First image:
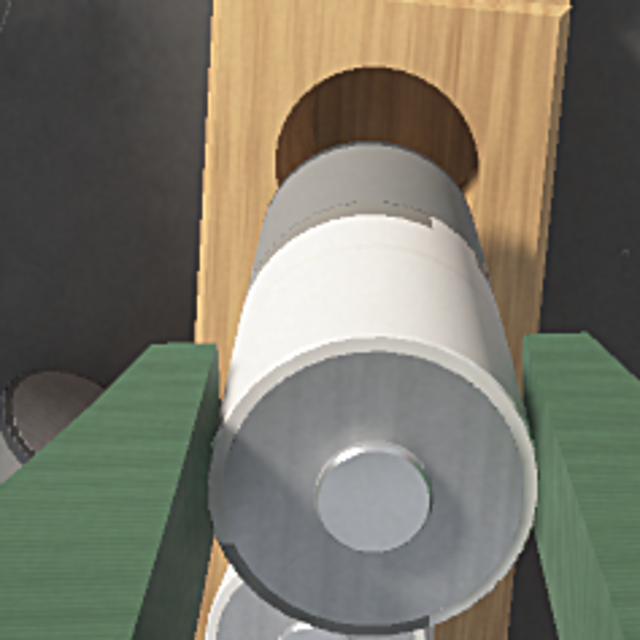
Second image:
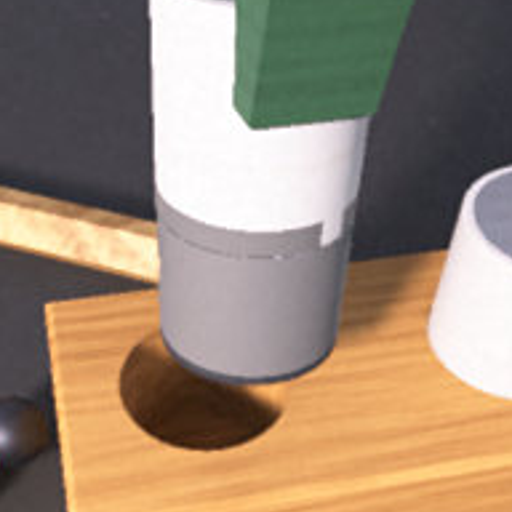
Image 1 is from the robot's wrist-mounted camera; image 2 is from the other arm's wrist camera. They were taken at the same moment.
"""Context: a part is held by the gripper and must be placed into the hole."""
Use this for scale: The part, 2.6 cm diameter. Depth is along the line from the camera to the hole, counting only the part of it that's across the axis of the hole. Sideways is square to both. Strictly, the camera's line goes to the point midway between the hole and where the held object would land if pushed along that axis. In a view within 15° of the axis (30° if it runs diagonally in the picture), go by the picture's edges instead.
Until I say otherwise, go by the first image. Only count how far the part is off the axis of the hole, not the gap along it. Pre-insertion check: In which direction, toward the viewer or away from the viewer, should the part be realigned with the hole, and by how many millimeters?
Toward the viewer, 6.0 mm
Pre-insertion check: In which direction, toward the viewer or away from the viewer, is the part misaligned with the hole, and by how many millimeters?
Away from the viewer, 6.0 mm
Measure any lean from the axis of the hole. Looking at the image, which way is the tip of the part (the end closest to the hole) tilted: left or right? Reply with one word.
left
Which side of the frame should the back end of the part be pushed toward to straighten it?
Left
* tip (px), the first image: [368, 243]
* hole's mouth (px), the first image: [376, 168]
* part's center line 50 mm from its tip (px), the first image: [373, 491]
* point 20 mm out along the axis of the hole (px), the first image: [352, 217]
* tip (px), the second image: [248, 329]
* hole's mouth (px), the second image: [204, 381]
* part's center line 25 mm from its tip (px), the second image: [257, 175]
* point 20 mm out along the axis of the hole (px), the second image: [206, 287]
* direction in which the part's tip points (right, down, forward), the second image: [-0.01, 0.75, 0.66]
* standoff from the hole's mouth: 9.4 mm
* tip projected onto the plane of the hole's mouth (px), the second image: [245, 370]
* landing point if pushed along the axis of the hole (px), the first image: [378, 218]
